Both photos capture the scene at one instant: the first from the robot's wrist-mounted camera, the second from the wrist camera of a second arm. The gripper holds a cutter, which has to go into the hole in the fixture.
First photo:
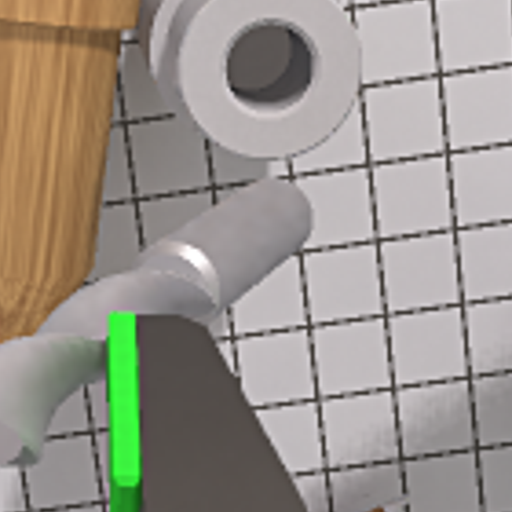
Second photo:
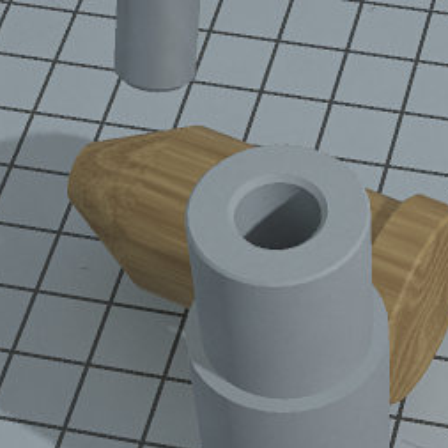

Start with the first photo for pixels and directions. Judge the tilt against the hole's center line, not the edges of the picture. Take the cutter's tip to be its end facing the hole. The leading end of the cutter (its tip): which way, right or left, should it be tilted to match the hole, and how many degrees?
Left, 21°
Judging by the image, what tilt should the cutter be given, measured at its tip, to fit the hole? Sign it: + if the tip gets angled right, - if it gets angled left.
-21°
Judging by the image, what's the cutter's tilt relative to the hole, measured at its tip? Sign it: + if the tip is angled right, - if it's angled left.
21°
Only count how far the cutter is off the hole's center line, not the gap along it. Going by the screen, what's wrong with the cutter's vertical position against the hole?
It's low
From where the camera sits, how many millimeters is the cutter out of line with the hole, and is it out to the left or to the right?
0.9 mm, to the left
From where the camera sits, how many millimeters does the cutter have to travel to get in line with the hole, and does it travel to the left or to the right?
0.9 mm, to the right
